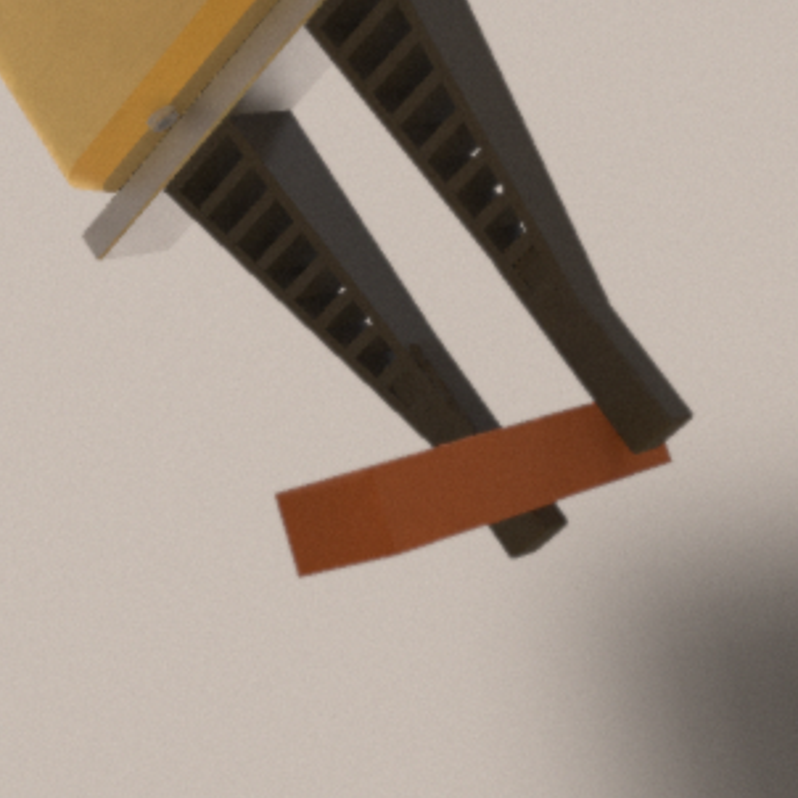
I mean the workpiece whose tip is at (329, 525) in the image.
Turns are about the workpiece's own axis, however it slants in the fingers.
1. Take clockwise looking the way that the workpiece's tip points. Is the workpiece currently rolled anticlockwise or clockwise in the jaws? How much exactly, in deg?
22 degrees anticlockwise
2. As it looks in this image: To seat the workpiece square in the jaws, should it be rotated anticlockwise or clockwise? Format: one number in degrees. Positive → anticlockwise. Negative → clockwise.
22
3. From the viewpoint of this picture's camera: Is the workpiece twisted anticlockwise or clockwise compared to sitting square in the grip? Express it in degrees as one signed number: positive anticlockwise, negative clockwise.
-22
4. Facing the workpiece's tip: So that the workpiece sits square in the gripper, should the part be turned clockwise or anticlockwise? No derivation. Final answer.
anticlockwise
